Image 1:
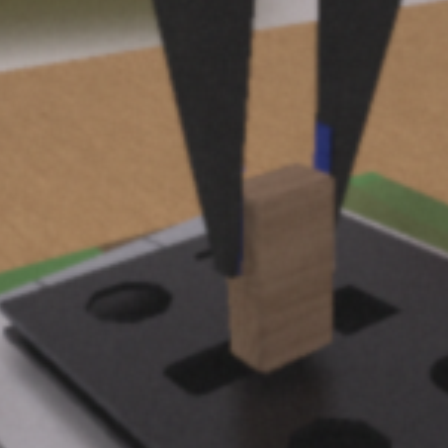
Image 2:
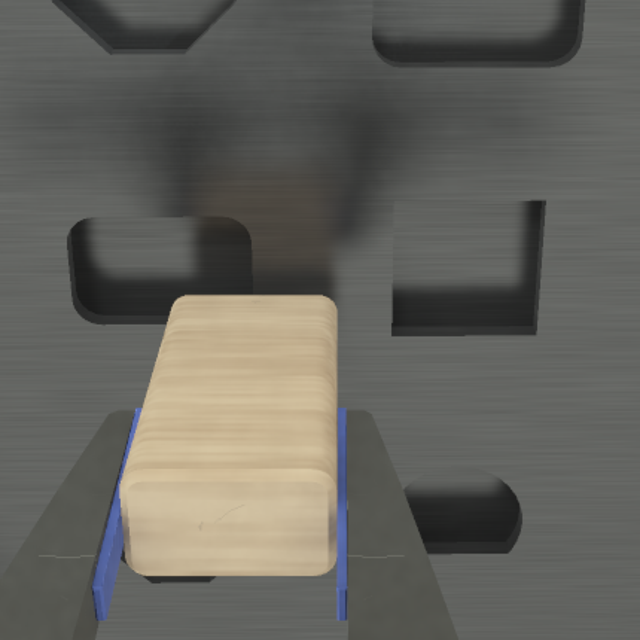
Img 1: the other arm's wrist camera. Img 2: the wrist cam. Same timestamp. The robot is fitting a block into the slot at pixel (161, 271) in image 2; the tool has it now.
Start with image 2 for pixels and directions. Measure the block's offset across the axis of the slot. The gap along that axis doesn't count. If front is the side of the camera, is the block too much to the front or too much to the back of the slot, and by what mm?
Too much to the back, 4.9 mm.

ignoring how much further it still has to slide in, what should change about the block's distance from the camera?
make it closer

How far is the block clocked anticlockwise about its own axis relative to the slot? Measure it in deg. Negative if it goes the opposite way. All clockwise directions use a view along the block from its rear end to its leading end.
0

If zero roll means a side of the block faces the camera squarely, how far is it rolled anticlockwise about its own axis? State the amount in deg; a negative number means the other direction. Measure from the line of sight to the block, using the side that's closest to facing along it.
9

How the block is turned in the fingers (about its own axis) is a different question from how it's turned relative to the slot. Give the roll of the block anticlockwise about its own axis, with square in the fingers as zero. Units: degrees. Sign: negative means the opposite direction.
0
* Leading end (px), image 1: [282, 347]
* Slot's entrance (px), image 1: [219, 365]
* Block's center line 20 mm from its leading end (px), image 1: [280, 268]
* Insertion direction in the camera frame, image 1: [0.03, 0.85, 0.52]
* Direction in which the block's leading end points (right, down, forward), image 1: [0.04, 0.84, 0.53]
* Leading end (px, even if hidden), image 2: [255, 336]
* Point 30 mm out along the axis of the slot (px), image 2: [124, 391]
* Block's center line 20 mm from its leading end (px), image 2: [243, 420]
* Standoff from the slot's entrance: 3.4 mm
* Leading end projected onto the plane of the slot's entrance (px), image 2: [257, 324]
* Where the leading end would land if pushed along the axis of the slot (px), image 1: [282, 360]
